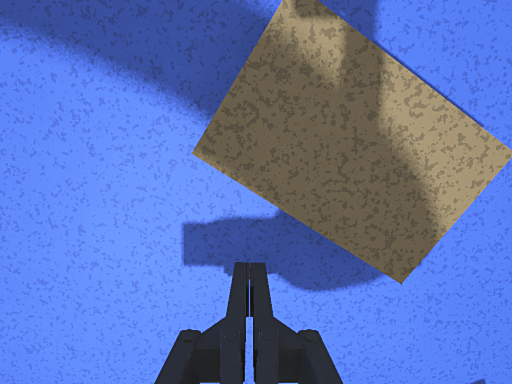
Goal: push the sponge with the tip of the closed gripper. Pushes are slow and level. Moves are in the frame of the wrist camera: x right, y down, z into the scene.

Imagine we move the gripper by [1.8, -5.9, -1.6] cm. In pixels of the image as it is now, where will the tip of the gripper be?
[290, 156]

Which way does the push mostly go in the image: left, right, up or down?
up

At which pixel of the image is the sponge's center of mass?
[343, 148]

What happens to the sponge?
It slides, and turns clockwise by about 20° (seen from above).

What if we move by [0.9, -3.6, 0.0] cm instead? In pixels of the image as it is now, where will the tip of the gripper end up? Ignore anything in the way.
[268, 205]

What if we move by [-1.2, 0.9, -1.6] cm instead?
[223, 308]
